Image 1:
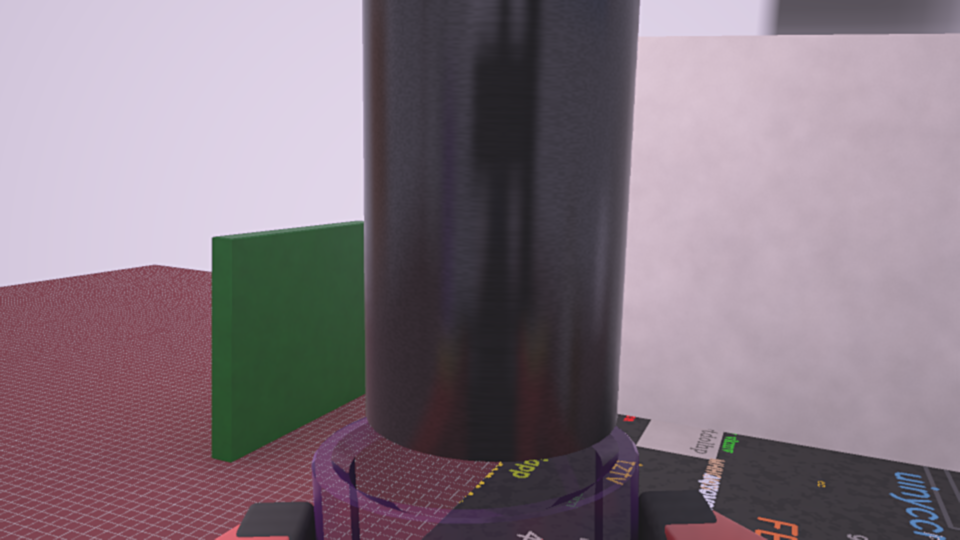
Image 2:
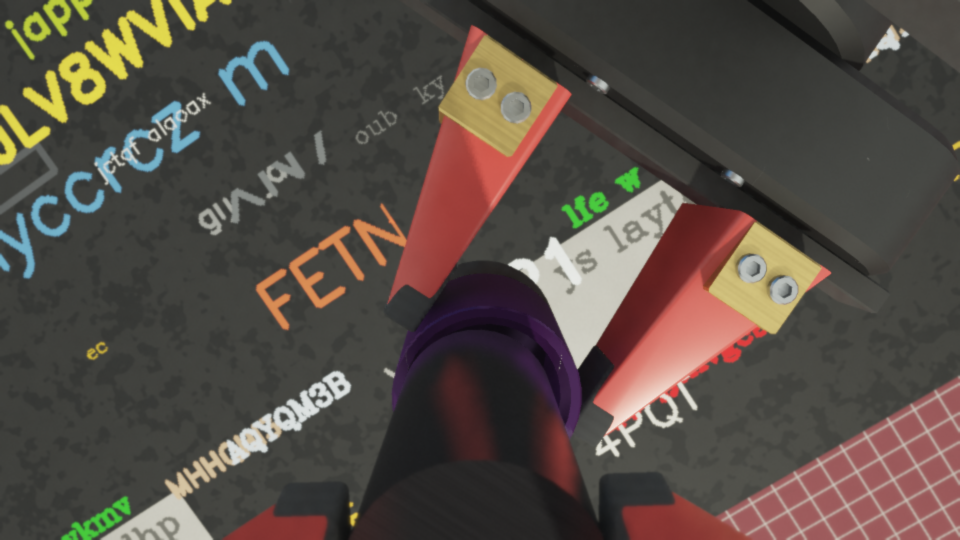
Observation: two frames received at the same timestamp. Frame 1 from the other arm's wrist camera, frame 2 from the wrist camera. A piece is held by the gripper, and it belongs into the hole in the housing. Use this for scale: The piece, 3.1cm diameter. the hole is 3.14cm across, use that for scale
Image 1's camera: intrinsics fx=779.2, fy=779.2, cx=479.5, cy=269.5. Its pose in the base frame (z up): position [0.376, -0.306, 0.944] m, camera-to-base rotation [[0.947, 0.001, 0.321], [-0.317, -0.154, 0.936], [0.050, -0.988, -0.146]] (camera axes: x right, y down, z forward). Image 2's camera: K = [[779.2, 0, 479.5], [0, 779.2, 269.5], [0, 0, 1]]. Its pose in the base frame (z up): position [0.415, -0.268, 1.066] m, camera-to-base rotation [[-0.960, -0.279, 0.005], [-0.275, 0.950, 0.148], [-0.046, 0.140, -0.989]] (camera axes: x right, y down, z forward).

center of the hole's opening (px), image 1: (475, 446)
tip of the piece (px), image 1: (491, 408)
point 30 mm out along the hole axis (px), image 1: (469, 204)
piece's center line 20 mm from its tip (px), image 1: (494, 250)
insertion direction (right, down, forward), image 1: [0.02, 0.99, 0.14]
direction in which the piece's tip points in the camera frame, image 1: [-0.02, 0.98, 0.19]
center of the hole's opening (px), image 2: (486, 398)
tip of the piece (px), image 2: (476, 404)
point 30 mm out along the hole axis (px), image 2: (490, 459)
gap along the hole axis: 4.5 mm
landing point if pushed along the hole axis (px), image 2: (476, 396)
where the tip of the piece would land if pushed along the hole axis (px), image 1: (491, 443)
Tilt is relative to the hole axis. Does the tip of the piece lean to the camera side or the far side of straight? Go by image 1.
It leans to the far side, by 3°.
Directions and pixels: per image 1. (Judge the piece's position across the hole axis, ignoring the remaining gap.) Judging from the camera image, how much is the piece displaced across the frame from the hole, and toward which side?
2.1 mm toward the right
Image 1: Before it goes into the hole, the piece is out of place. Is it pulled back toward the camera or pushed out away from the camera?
Pushed out
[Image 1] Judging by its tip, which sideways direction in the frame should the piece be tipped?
Right
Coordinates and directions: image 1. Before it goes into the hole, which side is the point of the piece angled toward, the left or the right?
It's angled toward the left.
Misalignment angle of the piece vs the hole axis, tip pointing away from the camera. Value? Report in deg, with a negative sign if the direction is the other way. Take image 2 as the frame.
4
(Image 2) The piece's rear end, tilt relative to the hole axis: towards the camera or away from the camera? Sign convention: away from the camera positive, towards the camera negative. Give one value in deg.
-4
